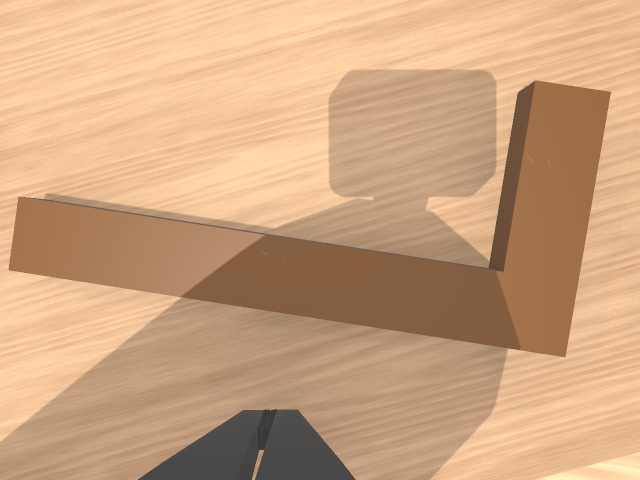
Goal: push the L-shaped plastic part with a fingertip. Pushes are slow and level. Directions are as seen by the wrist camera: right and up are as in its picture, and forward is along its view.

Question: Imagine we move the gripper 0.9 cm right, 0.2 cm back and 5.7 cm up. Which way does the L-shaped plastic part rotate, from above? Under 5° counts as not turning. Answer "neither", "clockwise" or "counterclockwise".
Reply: clockwise
